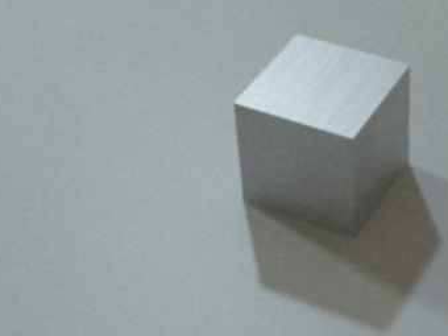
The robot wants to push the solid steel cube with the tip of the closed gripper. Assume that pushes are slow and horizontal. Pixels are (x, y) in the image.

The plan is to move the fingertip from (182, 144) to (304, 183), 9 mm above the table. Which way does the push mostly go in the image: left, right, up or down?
right

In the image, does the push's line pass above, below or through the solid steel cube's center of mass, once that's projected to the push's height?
Below it

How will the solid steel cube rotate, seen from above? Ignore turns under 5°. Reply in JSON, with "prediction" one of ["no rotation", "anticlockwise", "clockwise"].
{"prediction": "anticlockwise"}
